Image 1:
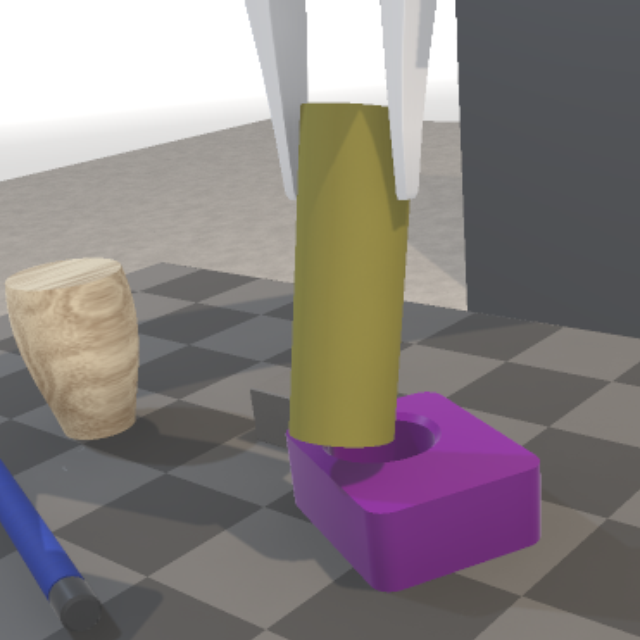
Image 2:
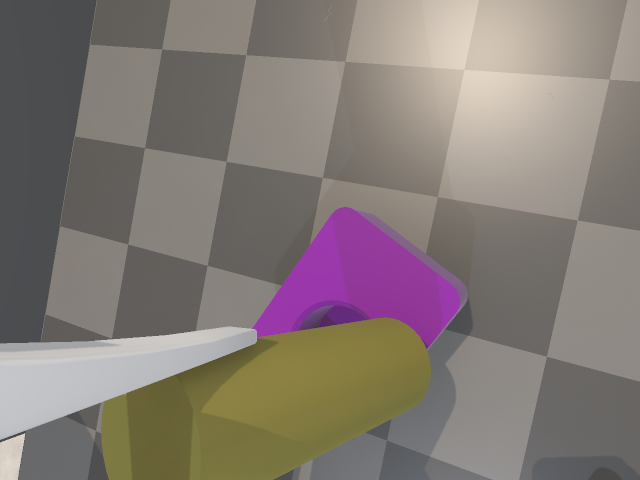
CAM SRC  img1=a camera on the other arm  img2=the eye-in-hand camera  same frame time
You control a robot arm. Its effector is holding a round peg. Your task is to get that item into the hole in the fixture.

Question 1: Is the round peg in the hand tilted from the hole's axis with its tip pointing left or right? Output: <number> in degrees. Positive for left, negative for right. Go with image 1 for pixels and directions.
9

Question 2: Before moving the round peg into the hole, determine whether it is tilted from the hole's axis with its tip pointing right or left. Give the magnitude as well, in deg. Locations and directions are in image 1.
left, 9 degrees

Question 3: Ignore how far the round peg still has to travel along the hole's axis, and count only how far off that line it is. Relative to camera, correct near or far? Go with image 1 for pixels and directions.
Far

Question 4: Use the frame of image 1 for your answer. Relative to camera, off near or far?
Near

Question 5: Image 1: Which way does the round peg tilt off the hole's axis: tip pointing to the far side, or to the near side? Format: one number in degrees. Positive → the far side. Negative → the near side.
-12

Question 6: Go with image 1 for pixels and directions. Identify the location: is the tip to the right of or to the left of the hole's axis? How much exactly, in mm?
left, 11 mm

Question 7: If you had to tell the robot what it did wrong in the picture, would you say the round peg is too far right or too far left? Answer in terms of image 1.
I'd say it's too far left.
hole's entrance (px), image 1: (380, 436)
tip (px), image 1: (341, 435)
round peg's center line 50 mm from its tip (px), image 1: (351, 250)
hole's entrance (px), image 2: (334, 352)
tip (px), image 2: (387, 364)
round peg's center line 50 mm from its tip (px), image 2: (280, 399)
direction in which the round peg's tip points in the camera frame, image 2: [0.59, 0.05, 0.81]
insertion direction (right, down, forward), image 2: [0.37, 0.02, 0.93]
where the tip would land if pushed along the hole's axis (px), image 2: (395, 358)
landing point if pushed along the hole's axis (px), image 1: (345, 467)
